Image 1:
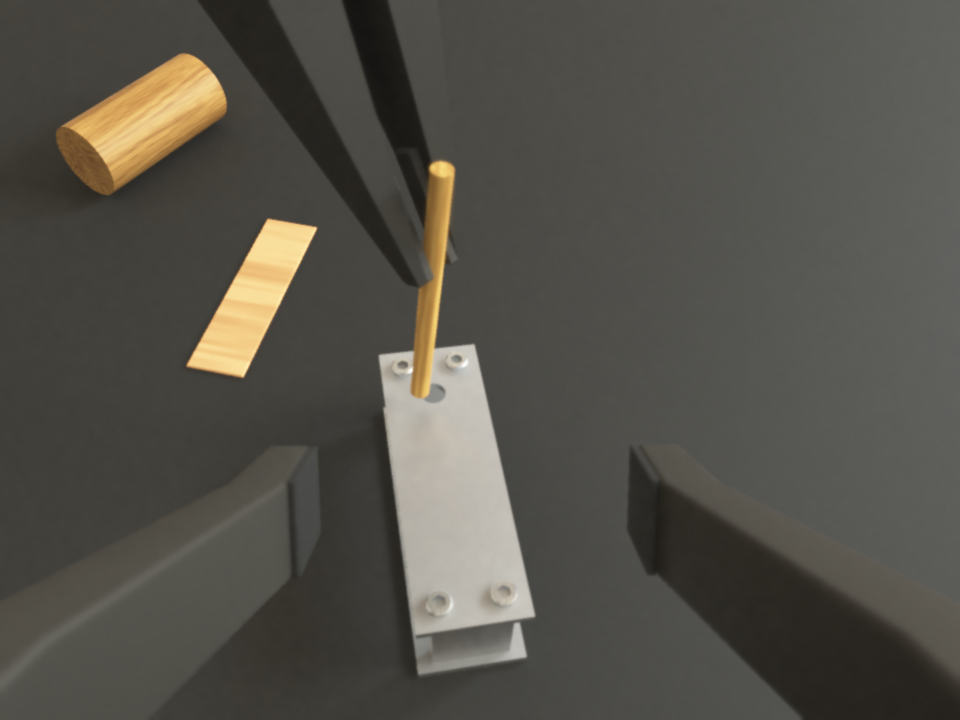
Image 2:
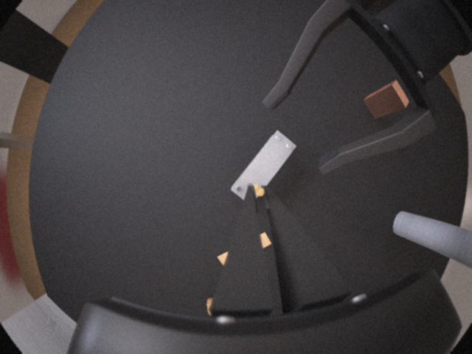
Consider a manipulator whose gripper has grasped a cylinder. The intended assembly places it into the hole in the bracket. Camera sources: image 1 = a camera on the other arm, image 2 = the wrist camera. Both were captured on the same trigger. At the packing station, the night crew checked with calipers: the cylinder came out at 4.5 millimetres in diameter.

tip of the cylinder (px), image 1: (419, 390)
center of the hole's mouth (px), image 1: (433, 393)
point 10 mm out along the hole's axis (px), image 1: (433, 367)
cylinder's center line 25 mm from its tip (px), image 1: (427, 318)
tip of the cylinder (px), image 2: (255, 186)
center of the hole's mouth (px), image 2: (250, 186)
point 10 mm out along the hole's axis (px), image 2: (251, 187)
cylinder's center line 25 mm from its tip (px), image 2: (256, 188)
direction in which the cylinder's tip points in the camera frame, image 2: [0.08, 0.01, 1.00]
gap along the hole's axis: 5.4 mm
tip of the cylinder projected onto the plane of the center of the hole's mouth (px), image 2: (255, 186)
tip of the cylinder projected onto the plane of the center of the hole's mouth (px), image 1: (420, 404)
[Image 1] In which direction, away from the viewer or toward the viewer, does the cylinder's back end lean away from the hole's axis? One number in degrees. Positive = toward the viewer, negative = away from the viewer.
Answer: -1.5
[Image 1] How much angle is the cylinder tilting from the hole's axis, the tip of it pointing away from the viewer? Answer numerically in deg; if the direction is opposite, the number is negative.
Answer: -1.5
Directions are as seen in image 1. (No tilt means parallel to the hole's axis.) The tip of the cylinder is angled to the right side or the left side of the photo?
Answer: It is angled to the left side.
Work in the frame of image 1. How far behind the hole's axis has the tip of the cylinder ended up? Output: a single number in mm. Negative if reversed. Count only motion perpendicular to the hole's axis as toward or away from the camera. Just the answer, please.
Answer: -3.2
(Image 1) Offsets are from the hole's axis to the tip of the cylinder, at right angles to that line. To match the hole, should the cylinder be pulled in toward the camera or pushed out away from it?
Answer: Pushed out
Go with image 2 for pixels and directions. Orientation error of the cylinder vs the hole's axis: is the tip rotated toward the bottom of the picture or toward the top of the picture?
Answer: down
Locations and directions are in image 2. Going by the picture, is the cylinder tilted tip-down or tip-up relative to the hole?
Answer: tip-down
